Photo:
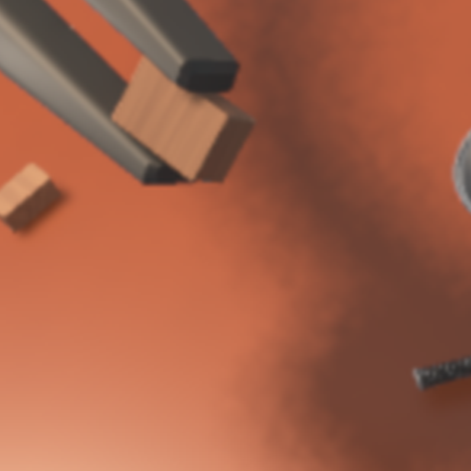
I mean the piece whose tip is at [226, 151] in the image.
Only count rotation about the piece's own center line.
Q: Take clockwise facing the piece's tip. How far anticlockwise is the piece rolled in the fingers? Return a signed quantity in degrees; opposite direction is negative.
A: -14
